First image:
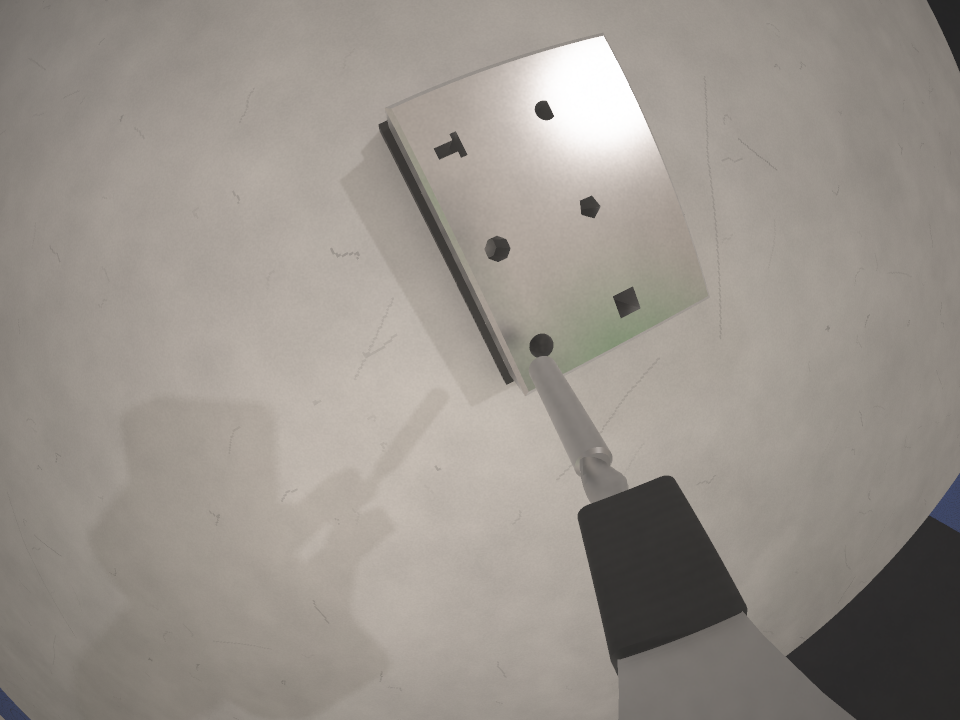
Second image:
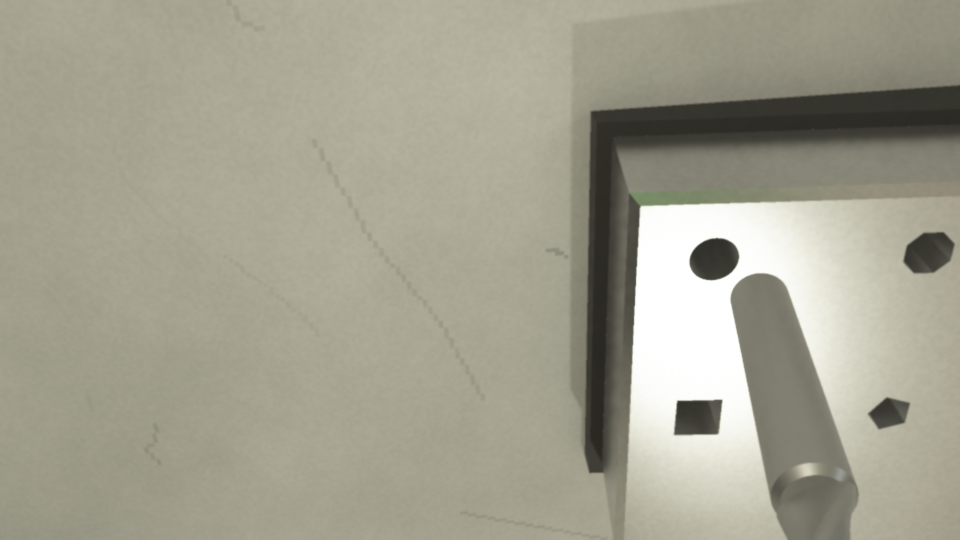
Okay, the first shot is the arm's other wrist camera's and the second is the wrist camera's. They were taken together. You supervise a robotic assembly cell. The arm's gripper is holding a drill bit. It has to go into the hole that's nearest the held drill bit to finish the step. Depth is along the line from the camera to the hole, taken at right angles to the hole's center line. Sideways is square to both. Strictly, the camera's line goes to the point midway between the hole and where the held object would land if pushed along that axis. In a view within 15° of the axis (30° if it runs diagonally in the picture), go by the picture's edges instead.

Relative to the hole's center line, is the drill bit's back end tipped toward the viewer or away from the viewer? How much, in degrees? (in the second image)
Toward, 8.3°
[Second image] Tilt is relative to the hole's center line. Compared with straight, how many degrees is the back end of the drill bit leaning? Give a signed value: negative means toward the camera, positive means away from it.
-8.3°
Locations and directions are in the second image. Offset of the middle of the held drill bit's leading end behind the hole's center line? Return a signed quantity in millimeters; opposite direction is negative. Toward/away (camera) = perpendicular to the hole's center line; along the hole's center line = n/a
-3.4
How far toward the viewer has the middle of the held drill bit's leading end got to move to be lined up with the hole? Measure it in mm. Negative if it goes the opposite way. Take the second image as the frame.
-3.4
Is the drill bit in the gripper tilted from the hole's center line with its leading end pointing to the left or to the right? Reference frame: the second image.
Right
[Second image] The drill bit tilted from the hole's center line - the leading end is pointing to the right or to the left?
Right
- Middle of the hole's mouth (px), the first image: (541, 345)
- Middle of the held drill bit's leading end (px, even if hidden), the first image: (542, 367)
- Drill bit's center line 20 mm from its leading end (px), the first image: (570, 418)
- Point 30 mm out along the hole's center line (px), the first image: (586, 384)
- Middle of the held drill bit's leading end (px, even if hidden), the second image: (758, 295)
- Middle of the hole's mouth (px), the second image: (714, 259)
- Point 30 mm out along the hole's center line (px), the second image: (782, 417)
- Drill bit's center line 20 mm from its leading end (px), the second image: (787, 401)
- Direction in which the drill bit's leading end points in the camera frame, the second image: [0.17, -0.42, 0.89]
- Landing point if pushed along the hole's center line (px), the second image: (725, 228)
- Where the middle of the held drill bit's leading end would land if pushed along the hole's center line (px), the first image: (524, 350)
